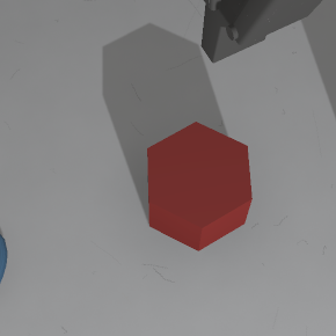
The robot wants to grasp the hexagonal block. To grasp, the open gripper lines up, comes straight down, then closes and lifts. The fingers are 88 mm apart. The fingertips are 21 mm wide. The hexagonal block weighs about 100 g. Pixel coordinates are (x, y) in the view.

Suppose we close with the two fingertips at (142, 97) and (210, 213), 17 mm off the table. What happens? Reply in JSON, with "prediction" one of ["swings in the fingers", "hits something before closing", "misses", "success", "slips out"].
{"prediction": "hits something before closing"}
